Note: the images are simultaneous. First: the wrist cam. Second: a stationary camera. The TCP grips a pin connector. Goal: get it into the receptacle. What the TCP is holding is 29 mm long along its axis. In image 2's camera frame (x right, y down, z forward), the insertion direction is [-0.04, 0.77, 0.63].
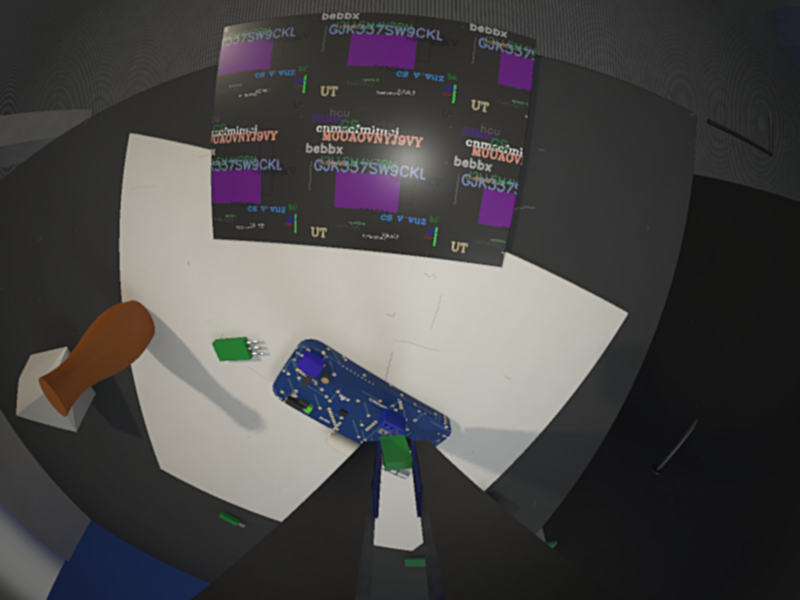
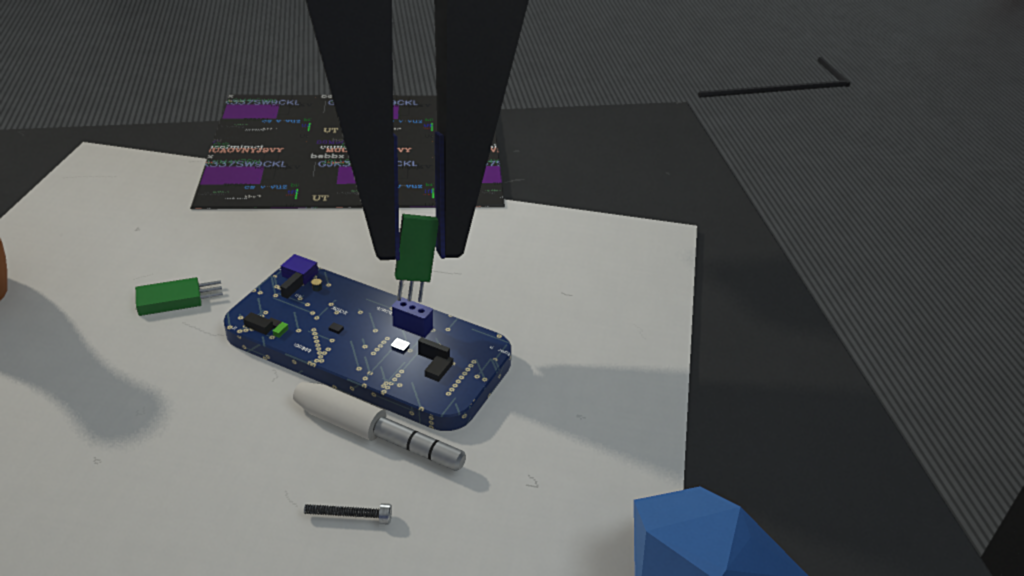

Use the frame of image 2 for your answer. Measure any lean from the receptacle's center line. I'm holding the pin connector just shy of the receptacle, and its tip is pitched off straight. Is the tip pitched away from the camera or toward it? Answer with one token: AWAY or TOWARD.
TOWARD
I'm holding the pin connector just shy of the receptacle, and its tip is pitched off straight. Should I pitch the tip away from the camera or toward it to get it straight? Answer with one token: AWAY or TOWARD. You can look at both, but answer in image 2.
AWAY
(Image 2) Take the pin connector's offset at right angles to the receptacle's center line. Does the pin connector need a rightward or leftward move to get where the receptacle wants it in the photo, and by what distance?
Rightward, 0.9 mm
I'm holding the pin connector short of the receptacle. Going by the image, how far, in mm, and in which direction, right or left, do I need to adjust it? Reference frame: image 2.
0.9 mm, right
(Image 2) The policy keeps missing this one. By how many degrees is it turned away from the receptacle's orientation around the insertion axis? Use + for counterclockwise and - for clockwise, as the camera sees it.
37.4°
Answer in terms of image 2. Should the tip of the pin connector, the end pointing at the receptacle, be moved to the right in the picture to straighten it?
Yes
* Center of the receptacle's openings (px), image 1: [392, 428]
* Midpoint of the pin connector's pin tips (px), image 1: [390, 431]
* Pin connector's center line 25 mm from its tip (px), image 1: [397, 460]
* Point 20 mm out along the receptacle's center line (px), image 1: [389, 460]
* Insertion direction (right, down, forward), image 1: [0.03, -0.42, 0.91]
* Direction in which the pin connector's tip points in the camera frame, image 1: [-0.15, -0.12, 0.98]
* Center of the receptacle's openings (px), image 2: [412, 307]
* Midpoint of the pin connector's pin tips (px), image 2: [409, 300]
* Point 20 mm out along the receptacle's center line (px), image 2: [410, 259]
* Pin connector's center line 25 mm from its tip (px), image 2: [418, 229]
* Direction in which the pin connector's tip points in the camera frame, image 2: [-0.16, 0.93, 0.33]
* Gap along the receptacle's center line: 2.3 mm
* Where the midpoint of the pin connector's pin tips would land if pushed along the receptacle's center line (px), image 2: [409, 306]
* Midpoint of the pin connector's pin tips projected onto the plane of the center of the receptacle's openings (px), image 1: [390, 427]
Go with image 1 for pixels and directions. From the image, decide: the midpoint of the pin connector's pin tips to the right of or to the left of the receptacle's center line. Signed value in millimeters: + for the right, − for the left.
-0.9
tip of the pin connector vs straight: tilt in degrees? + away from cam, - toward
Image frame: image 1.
+18.6°
